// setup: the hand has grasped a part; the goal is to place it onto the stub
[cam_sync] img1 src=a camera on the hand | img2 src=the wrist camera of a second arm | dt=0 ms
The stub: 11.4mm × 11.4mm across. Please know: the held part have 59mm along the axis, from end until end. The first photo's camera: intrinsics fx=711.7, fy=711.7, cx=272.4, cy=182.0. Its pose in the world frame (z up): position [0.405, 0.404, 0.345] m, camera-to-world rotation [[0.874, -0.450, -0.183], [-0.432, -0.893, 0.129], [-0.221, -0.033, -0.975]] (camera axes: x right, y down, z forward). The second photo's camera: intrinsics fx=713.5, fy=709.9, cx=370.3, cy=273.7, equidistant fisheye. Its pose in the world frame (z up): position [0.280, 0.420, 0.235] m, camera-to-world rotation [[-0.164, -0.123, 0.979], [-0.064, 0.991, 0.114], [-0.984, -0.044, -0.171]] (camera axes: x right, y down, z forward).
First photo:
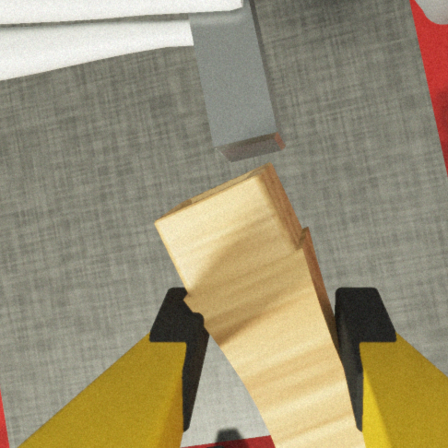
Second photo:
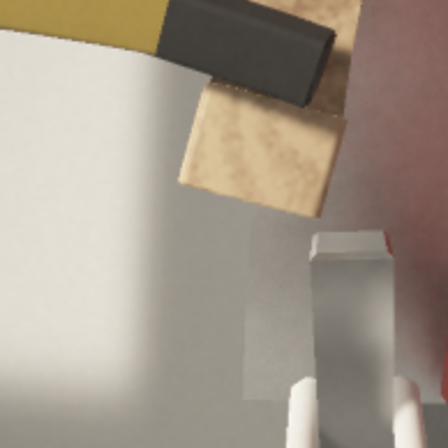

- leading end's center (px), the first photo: (215, 189)
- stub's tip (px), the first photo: (252, 151)
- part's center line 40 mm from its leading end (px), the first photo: (319, 408)
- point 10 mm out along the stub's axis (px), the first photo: (263, 204)
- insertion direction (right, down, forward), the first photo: [-0.20, -0.96, 0.20]
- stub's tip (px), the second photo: (351, 241)
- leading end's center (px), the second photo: (251, 197)
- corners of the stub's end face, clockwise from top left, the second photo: (317, 232), (383, 230), (387, 251), (316, 252)
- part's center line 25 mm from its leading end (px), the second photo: (302, 18)
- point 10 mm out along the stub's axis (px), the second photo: (349, 172)
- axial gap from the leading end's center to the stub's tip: 8.2 mm
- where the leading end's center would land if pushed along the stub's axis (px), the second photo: (255, 255)
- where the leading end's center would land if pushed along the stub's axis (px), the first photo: (206, 141)
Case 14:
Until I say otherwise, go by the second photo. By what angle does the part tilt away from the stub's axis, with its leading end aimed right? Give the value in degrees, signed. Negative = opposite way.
-18
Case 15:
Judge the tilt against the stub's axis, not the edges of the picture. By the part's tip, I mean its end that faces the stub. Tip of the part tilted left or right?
Left
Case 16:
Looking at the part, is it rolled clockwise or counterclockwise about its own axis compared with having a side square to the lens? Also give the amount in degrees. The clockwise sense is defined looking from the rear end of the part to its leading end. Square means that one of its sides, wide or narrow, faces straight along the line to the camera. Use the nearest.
clockwise, 1°
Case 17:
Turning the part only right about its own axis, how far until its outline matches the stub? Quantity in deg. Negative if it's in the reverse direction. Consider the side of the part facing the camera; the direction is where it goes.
-3
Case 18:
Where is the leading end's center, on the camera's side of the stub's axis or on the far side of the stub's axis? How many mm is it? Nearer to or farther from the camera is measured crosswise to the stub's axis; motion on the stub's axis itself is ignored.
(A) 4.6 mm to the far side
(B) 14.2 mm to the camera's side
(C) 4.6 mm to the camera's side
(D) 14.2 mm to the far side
C
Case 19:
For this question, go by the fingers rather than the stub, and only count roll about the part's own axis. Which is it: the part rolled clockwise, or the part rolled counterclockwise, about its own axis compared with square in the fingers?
counterclockwise
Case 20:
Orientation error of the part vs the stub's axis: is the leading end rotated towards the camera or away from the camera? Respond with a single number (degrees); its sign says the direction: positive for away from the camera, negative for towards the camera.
-11
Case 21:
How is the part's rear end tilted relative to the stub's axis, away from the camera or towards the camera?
away
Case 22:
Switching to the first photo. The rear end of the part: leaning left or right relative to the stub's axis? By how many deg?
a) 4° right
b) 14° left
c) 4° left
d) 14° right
d
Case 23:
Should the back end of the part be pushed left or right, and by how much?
Left, 14°
